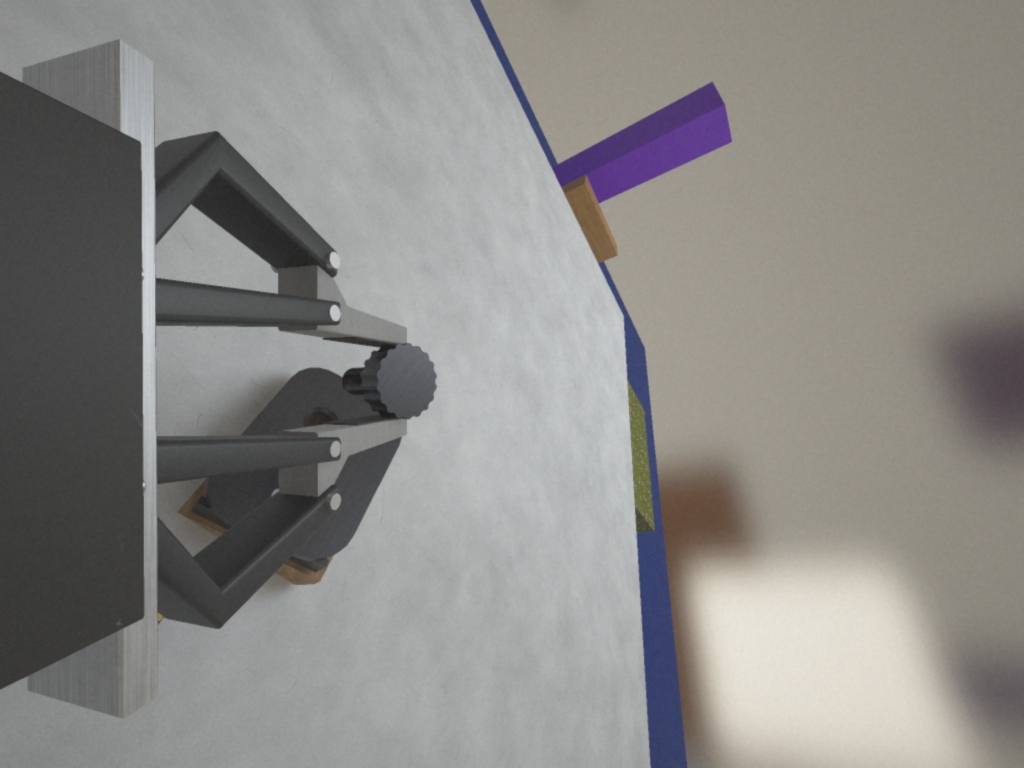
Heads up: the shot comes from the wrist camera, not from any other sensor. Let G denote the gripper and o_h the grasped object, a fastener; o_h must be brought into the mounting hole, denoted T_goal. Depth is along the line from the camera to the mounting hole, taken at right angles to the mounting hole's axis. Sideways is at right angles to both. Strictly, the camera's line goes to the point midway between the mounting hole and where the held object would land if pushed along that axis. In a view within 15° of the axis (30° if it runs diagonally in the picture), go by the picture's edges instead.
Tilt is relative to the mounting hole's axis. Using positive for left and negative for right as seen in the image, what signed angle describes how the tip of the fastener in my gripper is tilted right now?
25°

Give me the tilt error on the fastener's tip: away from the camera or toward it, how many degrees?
Away from the camera, 15°

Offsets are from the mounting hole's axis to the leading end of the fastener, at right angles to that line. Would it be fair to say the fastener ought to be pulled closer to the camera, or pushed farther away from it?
pushed

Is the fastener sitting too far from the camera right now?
No

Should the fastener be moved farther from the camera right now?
Yes

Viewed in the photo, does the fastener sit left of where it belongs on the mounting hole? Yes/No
Yes

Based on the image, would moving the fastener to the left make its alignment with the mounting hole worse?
Yes

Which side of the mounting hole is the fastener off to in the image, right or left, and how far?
Left, 1 mm
